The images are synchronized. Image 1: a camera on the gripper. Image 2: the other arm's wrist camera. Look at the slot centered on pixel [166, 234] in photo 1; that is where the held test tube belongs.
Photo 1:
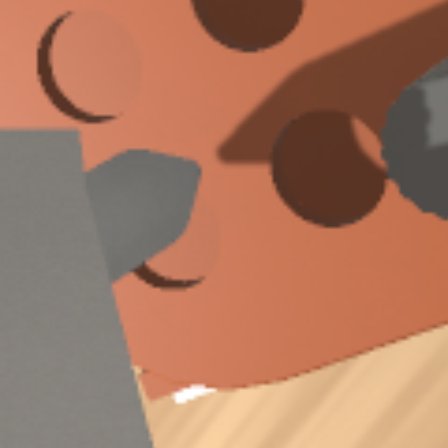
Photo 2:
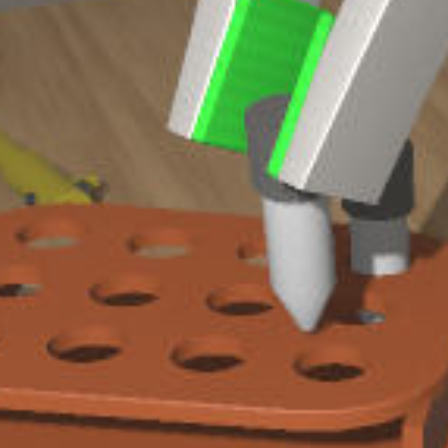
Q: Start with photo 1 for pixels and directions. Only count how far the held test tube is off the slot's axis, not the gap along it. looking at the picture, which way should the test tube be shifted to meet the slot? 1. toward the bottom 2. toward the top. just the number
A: 1
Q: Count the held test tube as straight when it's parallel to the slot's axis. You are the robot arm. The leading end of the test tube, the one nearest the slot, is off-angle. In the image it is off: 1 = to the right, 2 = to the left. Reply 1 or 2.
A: 1
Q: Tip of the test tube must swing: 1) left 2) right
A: 1
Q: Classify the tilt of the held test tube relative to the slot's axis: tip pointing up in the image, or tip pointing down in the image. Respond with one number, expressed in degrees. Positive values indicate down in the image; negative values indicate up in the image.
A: -5
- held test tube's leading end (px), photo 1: [190, 171]
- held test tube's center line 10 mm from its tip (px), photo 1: [138, 202]
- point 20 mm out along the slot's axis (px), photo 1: [84, 293]
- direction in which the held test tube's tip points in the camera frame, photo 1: [0.52, -0.27, 0.81]
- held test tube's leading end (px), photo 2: [307, 326]
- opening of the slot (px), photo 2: [332, 363]
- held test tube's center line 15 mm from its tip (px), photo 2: [300, 246]
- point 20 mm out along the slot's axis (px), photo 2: [326, 245]
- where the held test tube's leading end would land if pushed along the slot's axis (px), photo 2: [308, 340]
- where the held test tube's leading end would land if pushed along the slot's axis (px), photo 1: [199, 165]
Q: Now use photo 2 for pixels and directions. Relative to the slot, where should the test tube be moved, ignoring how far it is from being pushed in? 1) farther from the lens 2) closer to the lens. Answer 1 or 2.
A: 2
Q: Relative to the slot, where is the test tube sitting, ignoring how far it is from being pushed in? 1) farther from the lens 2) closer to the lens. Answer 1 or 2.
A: 1
